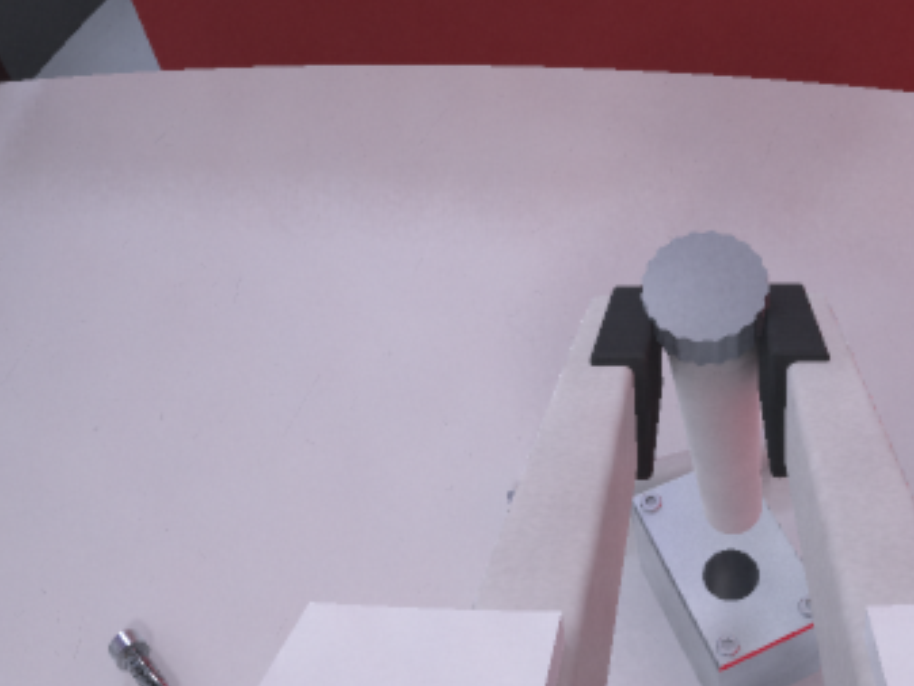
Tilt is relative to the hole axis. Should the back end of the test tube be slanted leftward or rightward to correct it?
It should be slanted rightward.
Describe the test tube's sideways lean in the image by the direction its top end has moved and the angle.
Left, 2°
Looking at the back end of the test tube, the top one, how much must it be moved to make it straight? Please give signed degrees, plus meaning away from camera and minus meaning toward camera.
+12°
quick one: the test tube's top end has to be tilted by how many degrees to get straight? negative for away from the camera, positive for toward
-12°
